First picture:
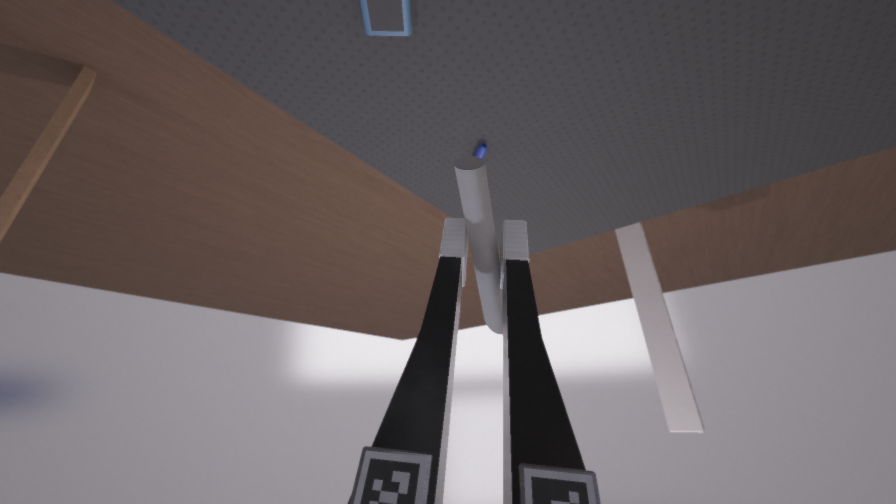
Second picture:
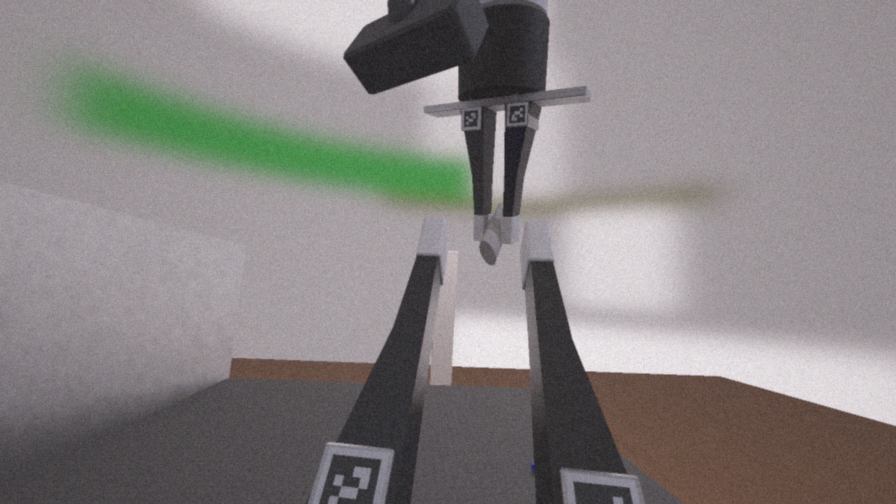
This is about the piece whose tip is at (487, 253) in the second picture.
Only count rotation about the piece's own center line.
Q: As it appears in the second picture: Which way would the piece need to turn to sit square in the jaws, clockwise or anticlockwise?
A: clockwise
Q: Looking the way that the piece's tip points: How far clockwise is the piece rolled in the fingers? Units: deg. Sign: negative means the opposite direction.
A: 15
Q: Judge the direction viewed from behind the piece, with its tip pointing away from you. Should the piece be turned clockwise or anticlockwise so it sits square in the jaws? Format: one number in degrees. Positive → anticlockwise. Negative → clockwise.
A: 15
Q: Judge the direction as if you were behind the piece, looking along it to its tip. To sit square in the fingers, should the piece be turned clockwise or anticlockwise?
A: anticlockwise
